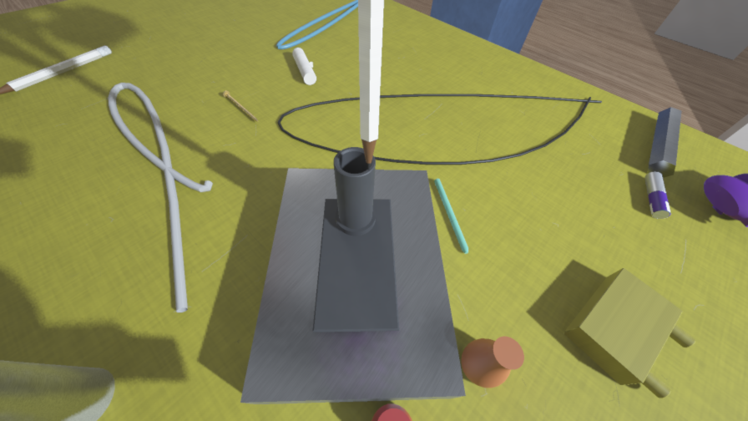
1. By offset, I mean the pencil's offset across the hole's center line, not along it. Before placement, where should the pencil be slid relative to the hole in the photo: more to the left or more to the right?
It should be slid more to the left.

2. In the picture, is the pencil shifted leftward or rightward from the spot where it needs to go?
It's shifted rightward.

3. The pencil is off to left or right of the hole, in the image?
Right

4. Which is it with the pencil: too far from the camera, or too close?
Too close to the camera, 6.0 mm.

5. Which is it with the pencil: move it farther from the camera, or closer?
Move it farther from the camera, 6.0 mm.

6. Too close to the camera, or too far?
Too close.

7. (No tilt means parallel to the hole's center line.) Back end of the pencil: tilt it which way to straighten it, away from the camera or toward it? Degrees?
Toward the camera, 2°

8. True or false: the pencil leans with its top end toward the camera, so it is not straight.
False

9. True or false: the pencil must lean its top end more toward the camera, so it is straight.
True
